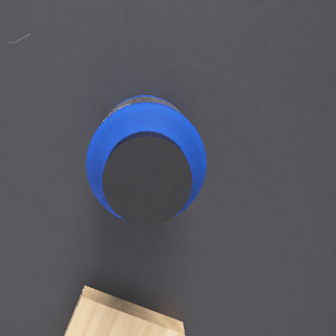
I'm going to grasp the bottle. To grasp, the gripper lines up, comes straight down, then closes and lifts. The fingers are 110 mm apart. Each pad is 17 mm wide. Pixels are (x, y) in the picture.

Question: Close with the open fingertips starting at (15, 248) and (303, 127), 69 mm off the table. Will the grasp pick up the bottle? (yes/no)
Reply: yes
